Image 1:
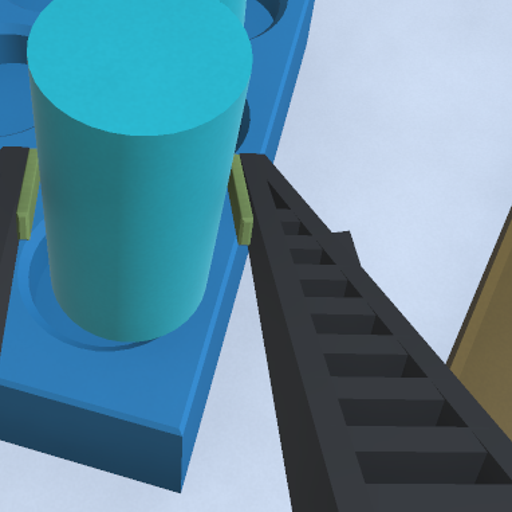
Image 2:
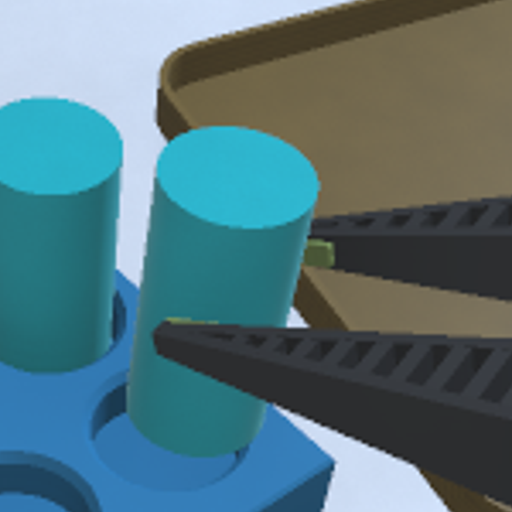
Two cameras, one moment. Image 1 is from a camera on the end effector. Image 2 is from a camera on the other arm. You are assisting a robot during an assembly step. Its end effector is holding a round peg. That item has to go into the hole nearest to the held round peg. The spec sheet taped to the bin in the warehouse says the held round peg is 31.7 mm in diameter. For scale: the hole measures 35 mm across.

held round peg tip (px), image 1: (129, 271)
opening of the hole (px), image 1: (110, 267)
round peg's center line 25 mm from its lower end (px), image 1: (132, 198)
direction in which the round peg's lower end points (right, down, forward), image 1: [-0.06, 0.55, 0.84]
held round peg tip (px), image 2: (195, 406)
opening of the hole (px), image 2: (166, 426)
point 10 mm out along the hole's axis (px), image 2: (170, 395)
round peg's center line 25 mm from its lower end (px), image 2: (211, 320)
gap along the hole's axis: 5.4 mm
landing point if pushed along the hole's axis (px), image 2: (192, 422)
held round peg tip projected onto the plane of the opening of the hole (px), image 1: (130, 284)
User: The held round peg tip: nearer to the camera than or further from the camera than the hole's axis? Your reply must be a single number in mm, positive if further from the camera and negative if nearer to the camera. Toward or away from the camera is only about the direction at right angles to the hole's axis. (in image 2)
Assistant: +2.0
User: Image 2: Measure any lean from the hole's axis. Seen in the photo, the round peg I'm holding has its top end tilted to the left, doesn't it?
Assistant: No
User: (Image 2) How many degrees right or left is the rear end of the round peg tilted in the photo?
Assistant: 1.9° right.
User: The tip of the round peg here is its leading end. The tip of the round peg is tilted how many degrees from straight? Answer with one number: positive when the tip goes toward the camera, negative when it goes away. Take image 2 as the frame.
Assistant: +3.6°
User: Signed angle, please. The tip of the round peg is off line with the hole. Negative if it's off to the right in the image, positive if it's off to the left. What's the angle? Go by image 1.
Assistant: 4.0°
